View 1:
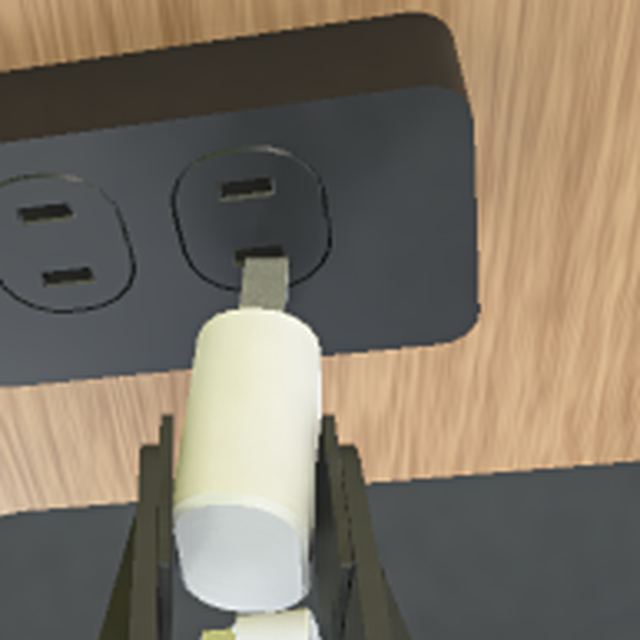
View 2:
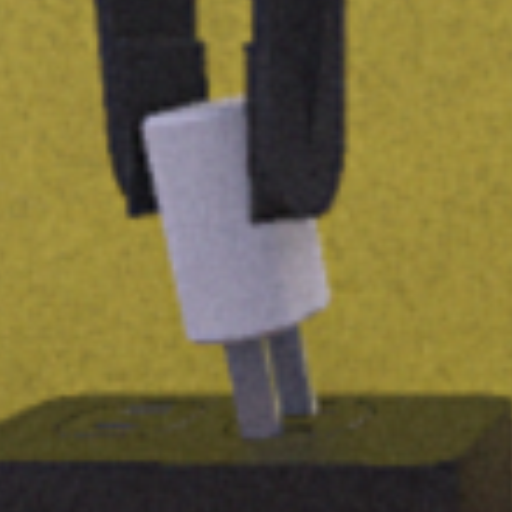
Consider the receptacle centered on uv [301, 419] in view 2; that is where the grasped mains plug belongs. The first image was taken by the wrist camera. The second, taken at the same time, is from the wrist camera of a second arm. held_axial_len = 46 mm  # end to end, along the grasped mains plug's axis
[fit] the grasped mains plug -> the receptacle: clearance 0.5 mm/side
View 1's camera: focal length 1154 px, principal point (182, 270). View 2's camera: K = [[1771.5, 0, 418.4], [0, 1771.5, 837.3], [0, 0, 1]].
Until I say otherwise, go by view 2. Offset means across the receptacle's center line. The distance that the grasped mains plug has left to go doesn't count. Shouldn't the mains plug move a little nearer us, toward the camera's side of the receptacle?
No
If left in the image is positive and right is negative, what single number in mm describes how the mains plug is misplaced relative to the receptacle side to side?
+3.3 mm
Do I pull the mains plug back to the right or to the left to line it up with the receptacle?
right
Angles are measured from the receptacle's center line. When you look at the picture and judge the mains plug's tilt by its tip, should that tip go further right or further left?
The tip should go further left.
